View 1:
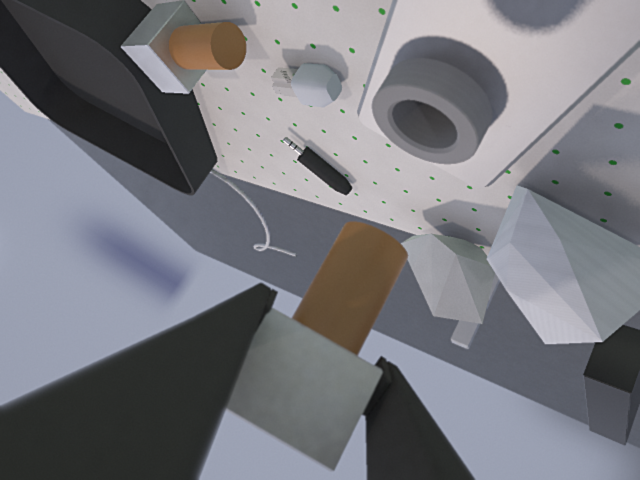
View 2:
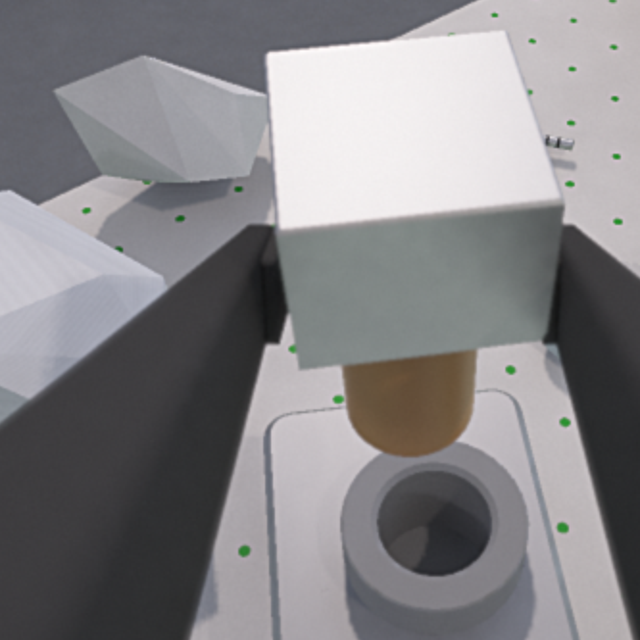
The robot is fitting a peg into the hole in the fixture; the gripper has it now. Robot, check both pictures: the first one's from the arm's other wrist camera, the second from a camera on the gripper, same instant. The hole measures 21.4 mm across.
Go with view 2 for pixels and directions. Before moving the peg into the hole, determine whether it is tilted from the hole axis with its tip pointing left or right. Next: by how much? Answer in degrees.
1 degree right
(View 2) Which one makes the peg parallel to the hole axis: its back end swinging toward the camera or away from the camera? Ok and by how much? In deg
1 degree away
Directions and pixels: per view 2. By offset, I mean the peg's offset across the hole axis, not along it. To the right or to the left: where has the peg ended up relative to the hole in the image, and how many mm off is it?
To the left, 4.5 mm
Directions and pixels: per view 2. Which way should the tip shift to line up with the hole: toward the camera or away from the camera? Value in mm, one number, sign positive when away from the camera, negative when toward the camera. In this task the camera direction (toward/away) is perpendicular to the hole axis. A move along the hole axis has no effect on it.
0.2
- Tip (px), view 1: (375, 242)
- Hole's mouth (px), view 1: (422, 127)
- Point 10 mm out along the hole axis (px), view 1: (407, 153)
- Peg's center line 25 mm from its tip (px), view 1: (333, 319)
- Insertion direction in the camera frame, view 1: [0.49, -0.82, 0.30]
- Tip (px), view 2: (410, 400)
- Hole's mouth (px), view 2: (434, 518)
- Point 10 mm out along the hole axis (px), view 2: (435, 492)
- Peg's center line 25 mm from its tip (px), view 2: (407, 300)
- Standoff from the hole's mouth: 39.1 mm
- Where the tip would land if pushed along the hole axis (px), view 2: (410, 519)
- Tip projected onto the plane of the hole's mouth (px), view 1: (434, 135)
